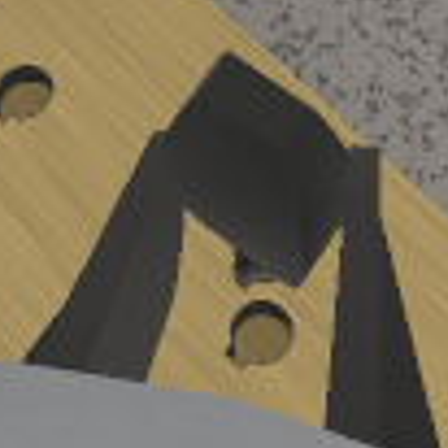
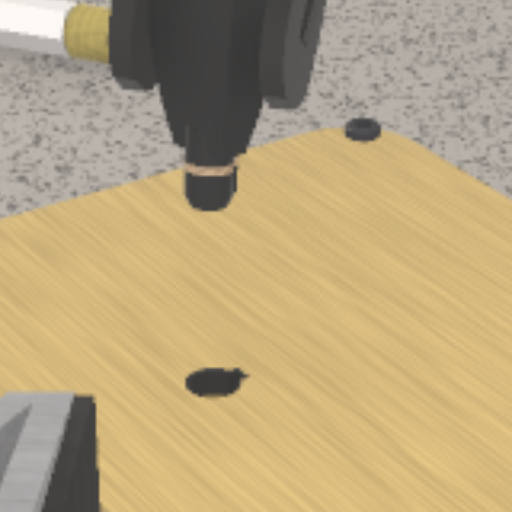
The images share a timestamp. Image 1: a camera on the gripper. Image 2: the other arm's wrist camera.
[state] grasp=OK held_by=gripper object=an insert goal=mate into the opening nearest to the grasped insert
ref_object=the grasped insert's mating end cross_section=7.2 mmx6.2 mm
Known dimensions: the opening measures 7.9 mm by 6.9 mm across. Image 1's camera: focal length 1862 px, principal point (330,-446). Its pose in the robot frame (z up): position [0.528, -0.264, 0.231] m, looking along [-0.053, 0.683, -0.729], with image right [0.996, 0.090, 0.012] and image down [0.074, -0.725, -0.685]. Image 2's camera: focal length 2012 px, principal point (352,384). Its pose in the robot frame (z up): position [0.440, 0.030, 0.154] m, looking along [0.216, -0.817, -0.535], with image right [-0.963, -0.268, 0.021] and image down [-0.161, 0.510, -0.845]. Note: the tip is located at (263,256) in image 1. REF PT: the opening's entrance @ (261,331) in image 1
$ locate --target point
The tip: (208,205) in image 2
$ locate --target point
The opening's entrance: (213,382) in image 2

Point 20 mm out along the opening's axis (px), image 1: (258,261)
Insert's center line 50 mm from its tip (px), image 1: (256,122)
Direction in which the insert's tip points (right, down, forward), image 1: [-0.02, 0.54, 0.84]
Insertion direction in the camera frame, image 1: [-0.01, 0.68, 0.73]
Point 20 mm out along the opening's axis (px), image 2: (210,249)
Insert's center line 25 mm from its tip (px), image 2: (212,7)
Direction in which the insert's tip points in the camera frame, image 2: [-0.05, 0.93, 0.37]
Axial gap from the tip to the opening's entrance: 0.0253 m
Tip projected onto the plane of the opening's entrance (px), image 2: (211,375)
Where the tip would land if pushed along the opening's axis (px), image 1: (266,345)

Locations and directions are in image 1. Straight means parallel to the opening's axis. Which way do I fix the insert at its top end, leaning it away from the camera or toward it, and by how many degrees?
Away from the camera, 10°

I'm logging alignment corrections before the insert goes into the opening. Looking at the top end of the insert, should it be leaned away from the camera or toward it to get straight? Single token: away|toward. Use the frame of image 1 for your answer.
away

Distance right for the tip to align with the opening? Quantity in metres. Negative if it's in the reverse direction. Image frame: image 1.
-0.0005

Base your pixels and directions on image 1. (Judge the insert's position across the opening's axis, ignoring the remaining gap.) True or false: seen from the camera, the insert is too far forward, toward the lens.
True

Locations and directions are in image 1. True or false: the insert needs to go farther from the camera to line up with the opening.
True
